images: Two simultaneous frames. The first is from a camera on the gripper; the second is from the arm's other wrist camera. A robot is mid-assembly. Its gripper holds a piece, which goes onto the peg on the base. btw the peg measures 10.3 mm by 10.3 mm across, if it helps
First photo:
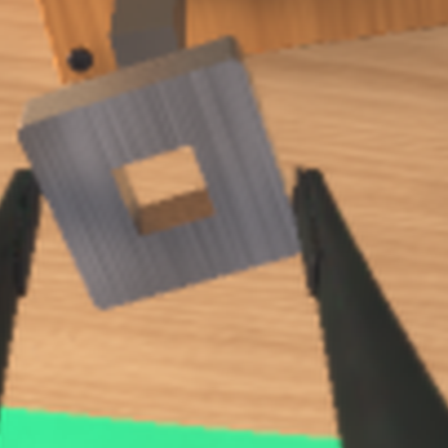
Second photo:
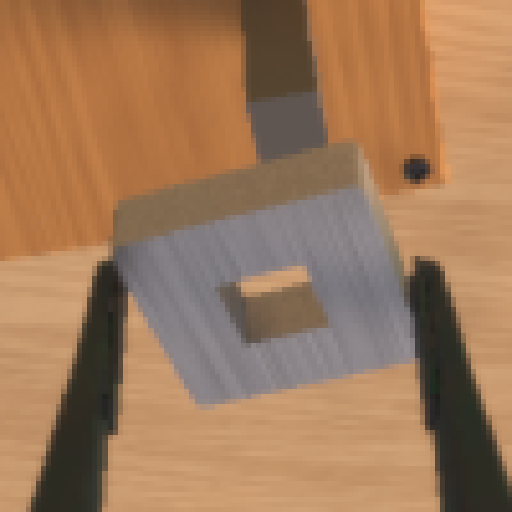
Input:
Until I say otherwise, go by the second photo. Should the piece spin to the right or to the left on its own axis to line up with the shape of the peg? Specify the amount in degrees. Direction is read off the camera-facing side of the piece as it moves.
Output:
8° right
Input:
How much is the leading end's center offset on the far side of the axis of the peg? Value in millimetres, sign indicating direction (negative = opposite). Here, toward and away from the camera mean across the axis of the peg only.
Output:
0.3
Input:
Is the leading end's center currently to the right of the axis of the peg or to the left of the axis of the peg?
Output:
Left
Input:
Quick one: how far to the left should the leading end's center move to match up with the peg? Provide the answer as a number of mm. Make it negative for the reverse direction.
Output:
-3.4
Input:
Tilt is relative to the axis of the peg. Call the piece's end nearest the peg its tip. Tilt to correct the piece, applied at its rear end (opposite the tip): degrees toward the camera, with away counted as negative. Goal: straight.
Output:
7°
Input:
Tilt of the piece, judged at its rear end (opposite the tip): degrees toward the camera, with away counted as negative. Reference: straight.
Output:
-7°
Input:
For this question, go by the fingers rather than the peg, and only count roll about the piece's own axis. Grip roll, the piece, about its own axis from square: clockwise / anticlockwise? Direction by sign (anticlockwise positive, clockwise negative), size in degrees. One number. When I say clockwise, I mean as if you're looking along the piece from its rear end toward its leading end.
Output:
19
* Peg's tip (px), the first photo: [147, 58]
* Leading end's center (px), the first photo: [164, 162]
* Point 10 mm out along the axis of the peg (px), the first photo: [145, 91]
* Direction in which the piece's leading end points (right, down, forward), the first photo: [0.00, -0.50, 0.86]
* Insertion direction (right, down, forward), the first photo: [0.02, -0.61, 0.79]
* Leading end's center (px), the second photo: [272, 257]
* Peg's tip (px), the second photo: [287, 127]
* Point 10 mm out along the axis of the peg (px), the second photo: [291, 166]
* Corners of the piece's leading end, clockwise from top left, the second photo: [110, 200], [357, 136], [421, 309], [199, 361]
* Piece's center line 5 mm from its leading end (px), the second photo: [272, 286]
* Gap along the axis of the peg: 29.4 mm
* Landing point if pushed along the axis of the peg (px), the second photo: [264, 131]
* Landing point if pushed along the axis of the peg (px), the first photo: [168, 55]
